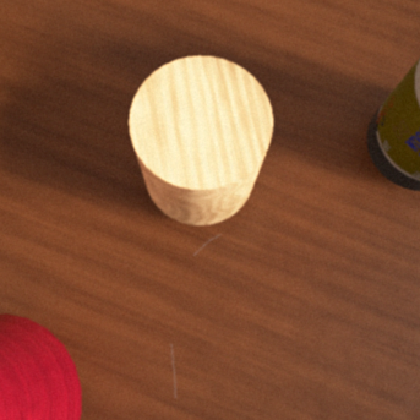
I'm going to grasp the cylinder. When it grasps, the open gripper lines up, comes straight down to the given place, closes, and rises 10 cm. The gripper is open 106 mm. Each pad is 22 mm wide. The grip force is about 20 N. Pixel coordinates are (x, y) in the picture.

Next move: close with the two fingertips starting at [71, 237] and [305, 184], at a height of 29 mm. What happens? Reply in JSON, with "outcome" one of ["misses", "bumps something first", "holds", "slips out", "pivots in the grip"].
{"outcome": "slips out"}
